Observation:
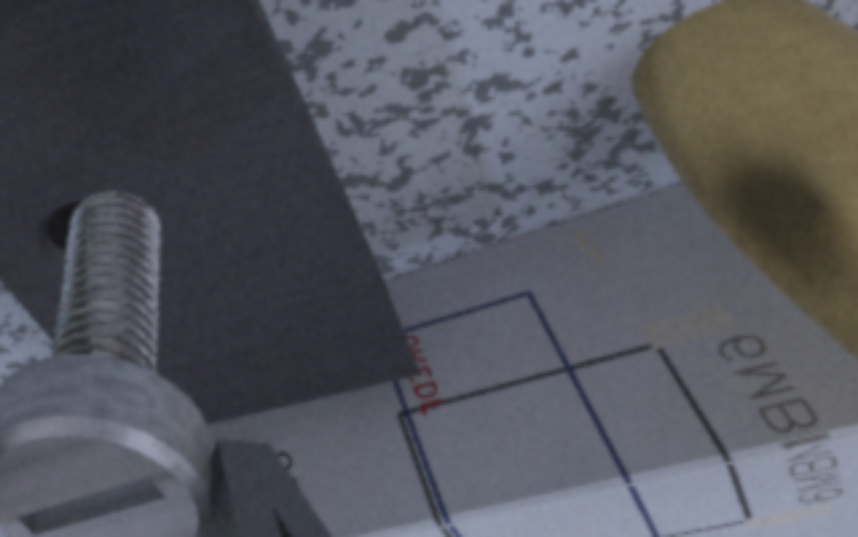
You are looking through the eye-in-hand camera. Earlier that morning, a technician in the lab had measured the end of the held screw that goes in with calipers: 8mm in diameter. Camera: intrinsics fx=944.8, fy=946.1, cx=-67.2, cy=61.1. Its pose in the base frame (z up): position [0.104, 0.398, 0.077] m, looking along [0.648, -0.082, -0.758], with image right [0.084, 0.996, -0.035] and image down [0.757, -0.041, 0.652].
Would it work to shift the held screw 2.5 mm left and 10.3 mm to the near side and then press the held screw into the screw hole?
Not yet. That move goes the wrong way. Swing the held screw's rear end 9° right and 12° to the far side, pivoting on its tip. Move the held screw 2.5 mm left and 10.3 mm to the far side. Then slide it straight in.

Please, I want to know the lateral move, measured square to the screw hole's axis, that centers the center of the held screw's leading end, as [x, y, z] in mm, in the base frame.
[10.5, -1.3, 0.0]

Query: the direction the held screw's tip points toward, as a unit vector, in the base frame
[0.19, 0.18, -0.97]

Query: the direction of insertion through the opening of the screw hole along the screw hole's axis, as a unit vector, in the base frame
[0.00, 0.00, -1.00]

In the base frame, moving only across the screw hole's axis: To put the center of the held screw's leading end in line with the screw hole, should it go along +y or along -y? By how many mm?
1.3 mm -y

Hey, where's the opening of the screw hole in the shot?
(91, 235)

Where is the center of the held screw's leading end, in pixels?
(116, 223)

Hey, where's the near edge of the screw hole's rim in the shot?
(87, 206)

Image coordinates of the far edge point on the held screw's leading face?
(118, 256)

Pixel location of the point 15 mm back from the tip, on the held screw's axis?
(104, 349)

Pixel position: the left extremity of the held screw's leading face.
(73, 223)

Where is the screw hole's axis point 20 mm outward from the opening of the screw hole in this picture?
(112, 417)

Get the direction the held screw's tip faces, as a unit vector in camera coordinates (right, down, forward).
[0.22, -0.50, 0.84]

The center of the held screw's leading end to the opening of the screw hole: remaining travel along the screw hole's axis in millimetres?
7.2 mm

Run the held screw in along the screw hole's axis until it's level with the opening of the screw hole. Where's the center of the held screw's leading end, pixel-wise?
(107, 164)

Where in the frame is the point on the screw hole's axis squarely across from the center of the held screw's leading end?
(98, 294)
